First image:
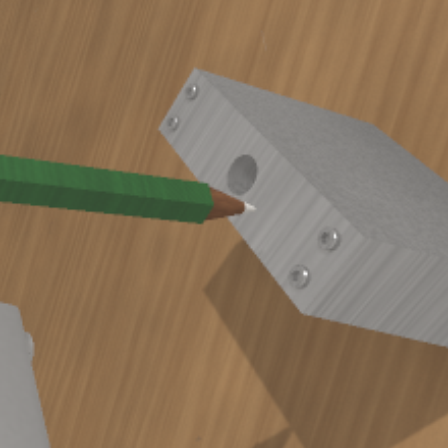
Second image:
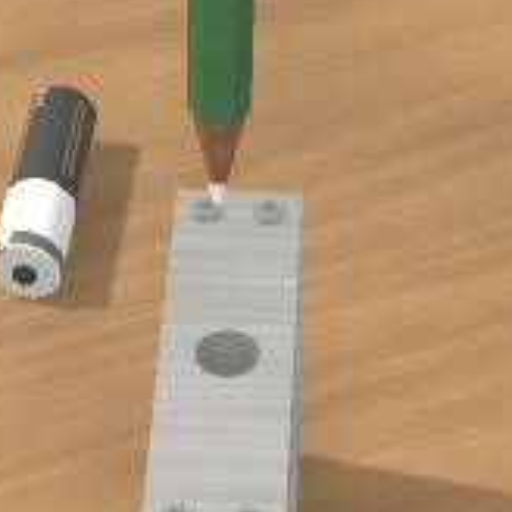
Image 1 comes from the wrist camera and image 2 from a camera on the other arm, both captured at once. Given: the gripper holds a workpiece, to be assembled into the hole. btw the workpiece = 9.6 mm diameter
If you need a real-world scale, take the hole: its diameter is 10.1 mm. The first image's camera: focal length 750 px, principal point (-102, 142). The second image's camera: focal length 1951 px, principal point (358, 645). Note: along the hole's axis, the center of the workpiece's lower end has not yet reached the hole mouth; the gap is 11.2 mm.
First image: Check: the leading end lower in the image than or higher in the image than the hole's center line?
Lower
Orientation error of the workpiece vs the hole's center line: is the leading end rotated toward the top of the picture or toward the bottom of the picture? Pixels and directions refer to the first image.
Up
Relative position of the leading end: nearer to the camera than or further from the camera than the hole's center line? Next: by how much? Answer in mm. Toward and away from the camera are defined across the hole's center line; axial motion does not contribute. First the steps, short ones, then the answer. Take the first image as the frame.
The first image: leading end at (253, 209), hole at (241, 174)
The second image: leading end at (217, 202), hole at (227, 353)
Let g be the gap along the axis, d the offset away from the first image's camera, and s the offset downward in the first image
s ≈ 6.8 mm
In the first image it looks -4.2 mm out along the axis: 0.78 g + 0.63 d - 0.01 s = -4.2
In the second image it looks 23.2 mm out along the axis: 0.7 g - 0.67 d + 0.25 s = 23.2
Solving: g = 11.2 mm, d = -20.4 mm
So: Nearer, 20.4 mm
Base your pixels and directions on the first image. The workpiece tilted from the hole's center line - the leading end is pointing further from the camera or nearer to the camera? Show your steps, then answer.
If it were straight, the workpiece would be seen about 50° from end-on
It's seen about 42° from end-on
Its back end leans 50 - 42 = 8° nearer to the camera, so its leading end points further from the camera
So: Further
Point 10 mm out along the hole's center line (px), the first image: (207, 165)
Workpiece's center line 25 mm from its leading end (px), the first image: (160, 197)
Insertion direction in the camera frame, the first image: [0.94, 0.24, 0.25]
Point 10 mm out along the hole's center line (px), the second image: (225, 305)
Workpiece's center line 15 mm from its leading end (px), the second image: (219, 115)
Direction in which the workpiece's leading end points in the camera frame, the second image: [-0.06, 0.72, 0.69]
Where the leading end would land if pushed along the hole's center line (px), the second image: (219, 256)
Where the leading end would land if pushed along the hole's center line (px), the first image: (295, 220)
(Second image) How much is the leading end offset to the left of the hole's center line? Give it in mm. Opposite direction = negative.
0.7
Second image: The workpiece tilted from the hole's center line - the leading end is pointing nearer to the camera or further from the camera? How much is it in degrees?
Nearer, 10 degrees
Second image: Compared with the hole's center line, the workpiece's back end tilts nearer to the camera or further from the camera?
Further
